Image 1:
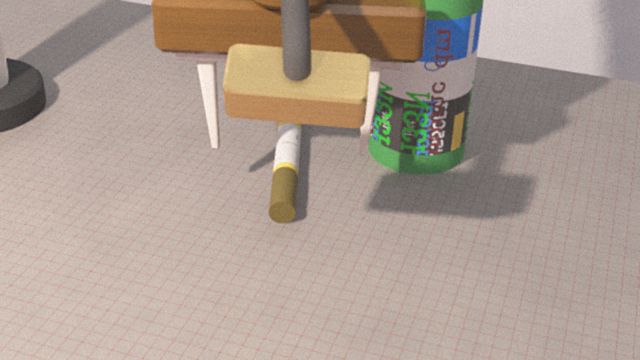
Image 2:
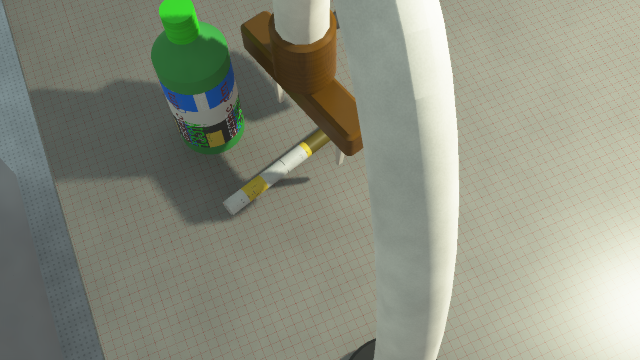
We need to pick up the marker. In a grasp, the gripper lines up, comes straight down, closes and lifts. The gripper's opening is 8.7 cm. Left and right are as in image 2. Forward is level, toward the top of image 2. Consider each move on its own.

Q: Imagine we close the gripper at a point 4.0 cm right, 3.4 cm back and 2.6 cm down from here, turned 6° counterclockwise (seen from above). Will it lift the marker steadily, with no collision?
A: No.

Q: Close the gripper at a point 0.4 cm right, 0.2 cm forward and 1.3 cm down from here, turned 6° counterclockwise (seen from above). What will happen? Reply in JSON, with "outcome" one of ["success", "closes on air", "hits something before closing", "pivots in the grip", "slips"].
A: {"outcome": "closes on air"}

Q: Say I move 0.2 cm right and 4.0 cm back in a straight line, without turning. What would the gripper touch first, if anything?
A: Nothing

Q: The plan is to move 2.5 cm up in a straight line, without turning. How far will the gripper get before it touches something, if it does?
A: All the way

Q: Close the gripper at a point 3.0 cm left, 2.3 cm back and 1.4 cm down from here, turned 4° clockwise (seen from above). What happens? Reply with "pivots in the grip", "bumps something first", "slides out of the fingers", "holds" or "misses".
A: bumps something first
